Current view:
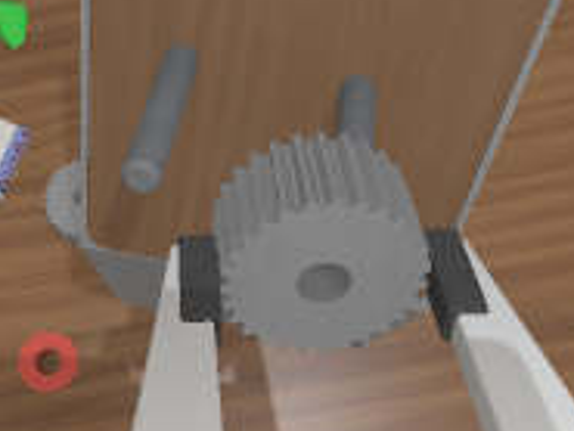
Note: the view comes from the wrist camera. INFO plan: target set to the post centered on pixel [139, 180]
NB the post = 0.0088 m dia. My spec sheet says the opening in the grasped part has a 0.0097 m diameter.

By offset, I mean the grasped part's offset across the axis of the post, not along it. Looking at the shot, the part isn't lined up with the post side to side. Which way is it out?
Right
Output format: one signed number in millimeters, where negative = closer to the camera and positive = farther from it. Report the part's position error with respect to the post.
-10.7
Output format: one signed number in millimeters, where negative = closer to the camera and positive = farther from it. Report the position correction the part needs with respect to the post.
10.7
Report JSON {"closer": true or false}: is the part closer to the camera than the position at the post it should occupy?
{"closer": true}
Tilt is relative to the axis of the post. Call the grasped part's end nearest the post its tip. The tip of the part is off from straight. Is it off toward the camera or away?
away
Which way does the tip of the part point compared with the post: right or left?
Left
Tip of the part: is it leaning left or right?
Left.
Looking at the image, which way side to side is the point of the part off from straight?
Left
